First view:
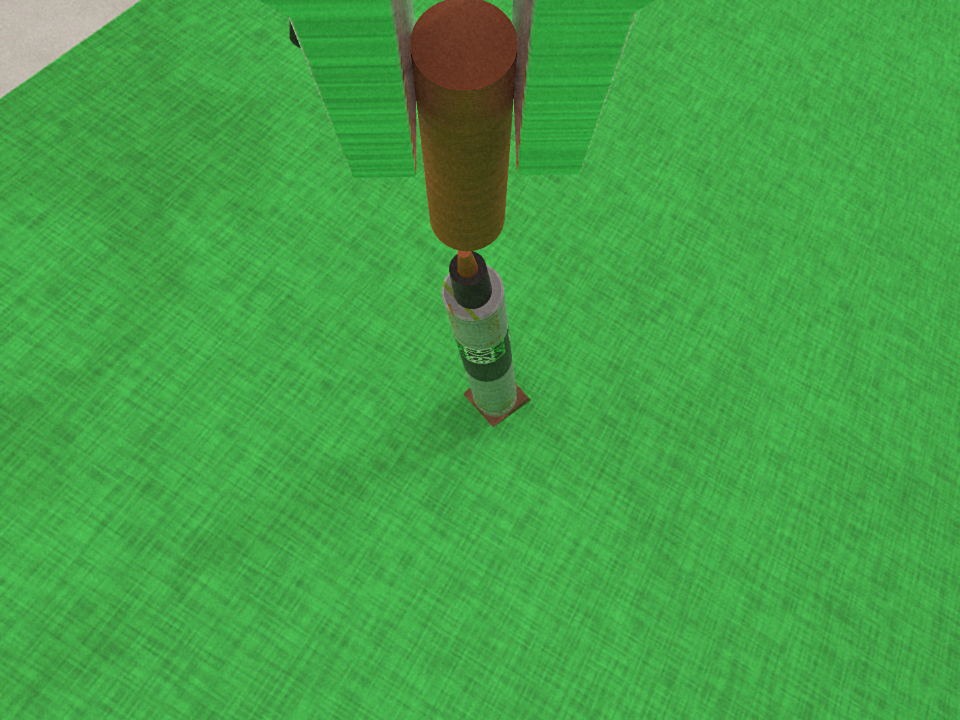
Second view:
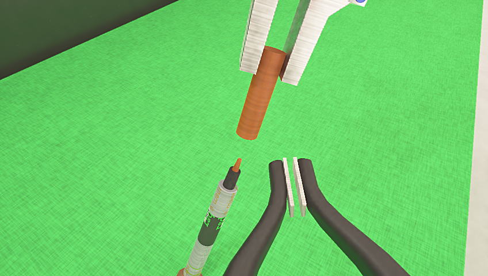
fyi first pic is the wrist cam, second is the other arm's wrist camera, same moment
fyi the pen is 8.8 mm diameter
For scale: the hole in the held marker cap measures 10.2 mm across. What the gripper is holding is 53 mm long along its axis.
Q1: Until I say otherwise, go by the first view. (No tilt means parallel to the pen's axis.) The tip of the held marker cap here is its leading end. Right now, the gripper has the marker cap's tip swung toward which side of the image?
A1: Left
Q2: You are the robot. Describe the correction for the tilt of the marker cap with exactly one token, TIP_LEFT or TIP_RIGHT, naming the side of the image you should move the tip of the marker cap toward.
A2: TIP_RIGHT
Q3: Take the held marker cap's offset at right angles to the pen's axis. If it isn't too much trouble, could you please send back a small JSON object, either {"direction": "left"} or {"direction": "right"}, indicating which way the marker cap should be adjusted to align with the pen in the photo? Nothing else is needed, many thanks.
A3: {"direction": "left"}
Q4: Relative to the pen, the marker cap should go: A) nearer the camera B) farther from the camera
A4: B
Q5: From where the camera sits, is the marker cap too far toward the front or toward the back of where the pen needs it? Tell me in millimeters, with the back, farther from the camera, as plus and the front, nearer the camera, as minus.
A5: -1 mm
